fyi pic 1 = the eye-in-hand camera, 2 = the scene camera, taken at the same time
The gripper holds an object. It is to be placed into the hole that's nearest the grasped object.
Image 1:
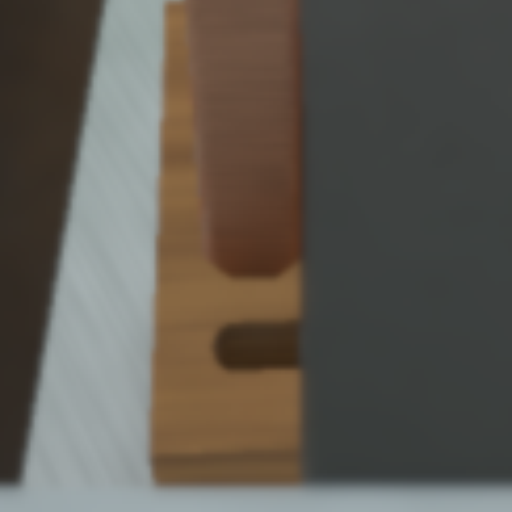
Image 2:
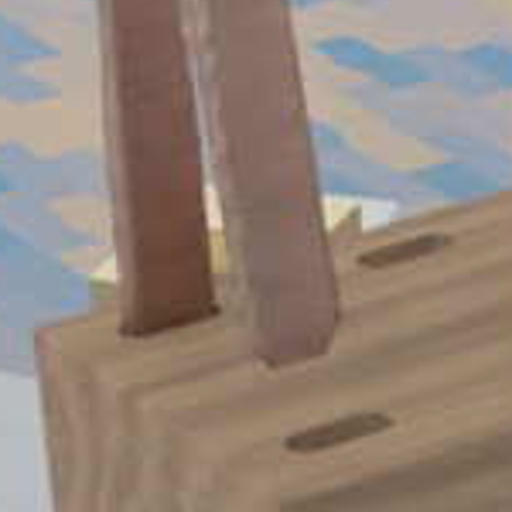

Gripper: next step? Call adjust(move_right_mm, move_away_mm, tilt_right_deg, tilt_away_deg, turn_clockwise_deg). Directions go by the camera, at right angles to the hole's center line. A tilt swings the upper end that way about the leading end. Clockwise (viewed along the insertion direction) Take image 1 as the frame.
adjust(1.5, -6.0, 0, -10, -2)
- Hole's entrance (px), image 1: (269, 345)
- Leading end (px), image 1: (254, 268)
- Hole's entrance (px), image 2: (337, 432)
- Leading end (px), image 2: (297, 359)
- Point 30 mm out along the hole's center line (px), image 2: (320, 206)
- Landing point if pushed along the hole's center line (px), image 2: (302, 419)
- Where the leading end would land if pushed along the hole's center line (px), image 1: (255, 298)
